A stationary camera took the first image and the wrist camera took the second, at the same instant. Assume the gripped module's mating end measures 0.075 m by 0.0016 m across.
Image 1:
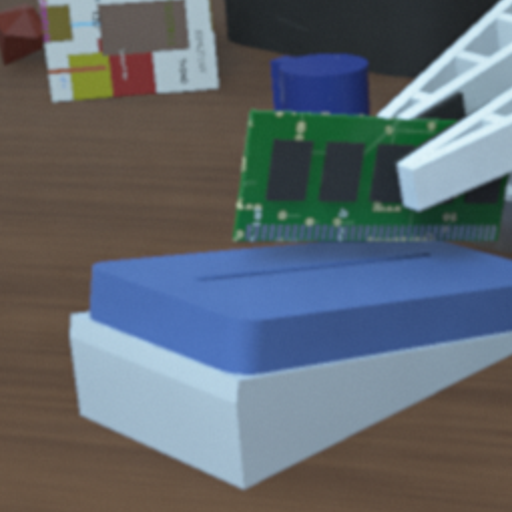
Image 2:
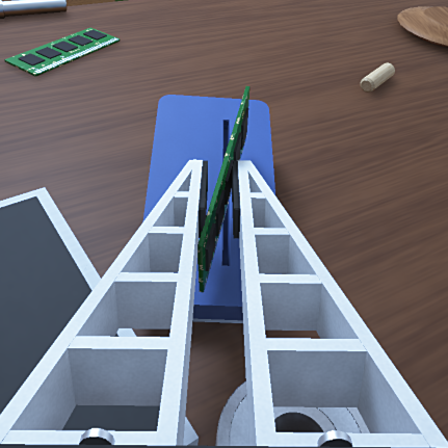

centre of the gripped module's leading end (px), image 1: [372, 240]
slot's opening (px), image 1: [323, 265]
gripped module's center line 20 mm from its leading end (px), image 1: [385, 159]
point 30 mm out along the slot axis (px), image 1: [336, 138]
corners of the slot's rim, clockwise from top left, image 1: [196, 277], [426, 253], [433, 255], [204, 280]
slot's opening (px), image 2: [226, 184]
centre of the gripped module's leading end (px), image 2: [225, 206]
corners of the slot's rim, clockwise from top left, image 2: [223, 121], [229, 121], [229, 263], [222, 263]
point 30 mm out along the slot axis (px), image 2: [233, 134]
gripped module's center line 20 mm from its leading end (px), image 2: [226, 173]
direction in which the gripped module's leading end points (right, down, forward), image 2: [-0.02, 0.66, 0.75]
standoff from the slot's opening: 5.1 mm
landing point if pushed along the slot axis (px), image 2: [224, 213]
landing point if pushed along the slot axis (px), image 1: [370, 261]
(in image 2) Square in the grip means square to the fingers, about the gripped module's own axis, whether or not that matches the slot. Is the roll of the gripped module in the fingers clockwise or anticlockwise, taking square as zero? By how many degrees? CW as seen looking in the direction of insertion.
clockwise, 13°
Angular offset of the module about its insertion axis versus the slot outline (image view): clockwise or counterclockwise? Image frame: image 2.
clockwise
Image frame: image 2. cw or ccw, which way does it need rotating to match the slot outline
ccw
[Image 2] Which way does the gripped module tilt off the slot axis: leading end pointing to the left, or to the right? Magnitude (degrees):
right, 4°
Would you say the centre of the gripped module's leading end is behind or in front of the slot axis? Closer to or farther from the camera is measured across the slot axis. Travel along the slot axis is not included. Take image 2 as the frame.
in front
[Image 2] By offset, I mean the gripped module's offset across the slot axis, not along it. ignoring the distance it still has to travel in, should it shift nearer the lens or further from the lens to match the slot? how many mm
further from the lens, 14.9 mm
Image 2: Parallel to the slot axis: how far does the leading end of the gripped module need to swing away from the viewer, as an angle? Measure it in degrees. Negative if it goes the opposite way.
-1
